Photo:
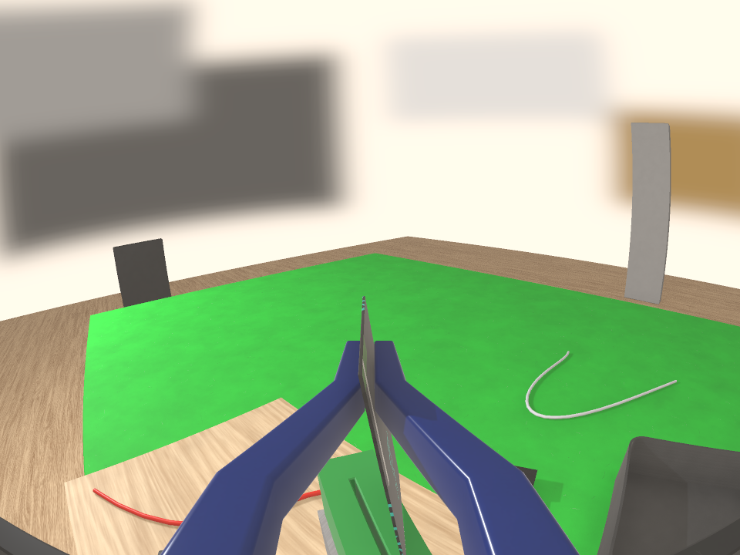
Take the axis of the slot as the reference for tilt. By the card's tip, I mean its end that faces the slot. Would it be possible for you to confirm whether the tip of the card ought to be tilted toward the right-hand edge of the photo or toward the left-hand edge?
It ought to be tilted toward the left-hand edge.
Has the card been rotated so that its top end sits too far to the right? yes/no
no
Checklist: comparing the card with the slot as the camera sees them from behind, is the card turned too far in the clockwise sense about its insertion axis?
Yes
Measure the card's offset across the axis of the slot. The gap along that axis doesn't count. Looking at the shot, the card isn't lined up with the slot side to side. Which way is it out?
Right
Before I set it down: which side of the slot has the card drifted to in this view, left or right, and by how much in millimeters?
Right, 12.2 millimeters
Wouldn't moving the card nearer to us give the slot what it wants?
Yes
